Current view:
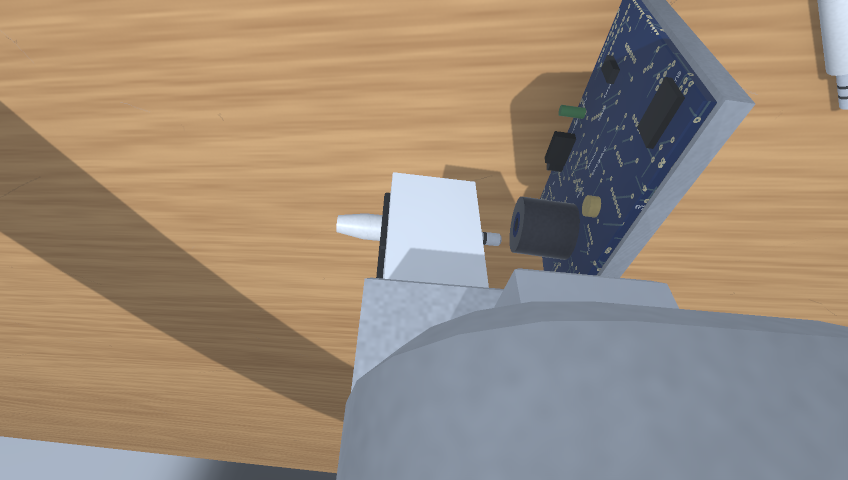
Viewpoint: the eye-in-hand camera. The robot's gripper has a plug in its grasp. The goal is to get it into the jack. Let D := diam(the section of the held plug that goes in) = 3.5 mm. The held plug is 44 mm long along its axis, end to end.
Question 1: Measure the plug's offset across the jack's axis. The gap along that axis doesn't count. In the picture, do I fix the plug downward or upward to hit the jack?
Fix it upward in the picture.

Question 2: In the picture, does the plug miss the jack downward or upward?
It misses downward in the picture.

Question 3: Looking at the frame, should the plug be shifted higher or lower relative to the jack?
Higher

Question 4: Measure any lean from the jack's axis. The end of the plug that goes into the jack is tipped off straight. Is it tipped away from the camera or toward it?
away

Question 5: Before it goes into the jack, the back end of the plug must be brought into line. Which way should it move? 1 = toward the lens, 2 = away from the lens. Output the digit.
2

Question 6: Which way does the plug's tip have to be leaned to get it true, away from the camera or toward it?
Toward

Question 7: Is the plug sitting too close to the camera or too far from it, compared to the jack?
Too close

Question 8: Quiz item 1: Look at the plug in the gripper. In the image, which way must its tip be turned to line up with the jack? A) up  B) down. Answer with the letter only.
B

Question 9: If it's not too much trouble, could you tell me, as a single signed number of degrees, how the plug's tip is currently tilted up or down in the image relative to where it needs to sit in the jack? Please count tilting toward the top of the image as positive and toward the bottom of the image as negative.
+2°
